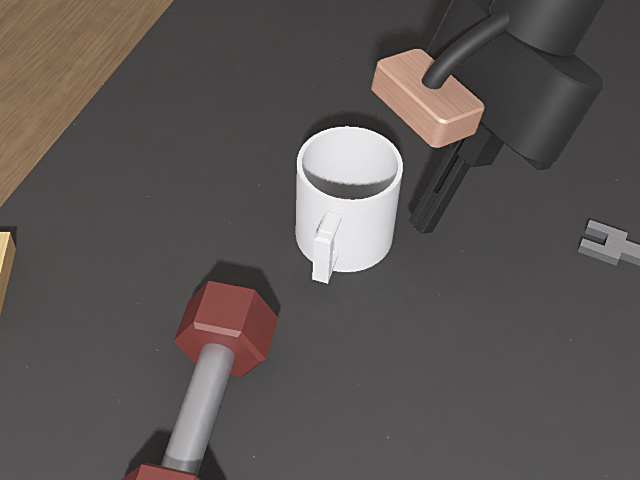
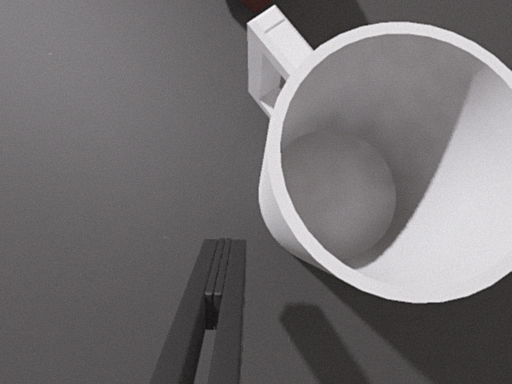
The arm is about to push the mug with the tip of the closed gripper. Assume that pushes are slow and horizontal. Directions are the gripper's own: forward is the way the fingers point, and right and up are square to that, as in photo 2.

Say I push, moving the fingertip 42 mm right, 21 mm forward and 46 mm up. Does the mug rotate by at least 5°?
Yes

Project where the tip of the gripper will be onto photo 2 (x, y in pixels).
(329, 131)

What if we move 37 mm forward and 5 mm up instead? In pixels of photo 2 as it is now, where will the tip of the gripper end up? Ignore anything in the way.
(232, 208)

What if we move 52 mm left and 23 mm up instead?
(83, 193)

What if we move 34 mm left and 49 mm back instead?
(52, 356)

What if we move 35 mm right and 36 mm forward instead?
(300, 219)

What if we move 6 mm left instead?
(210, 251)

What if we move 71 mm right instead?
(404, 254)
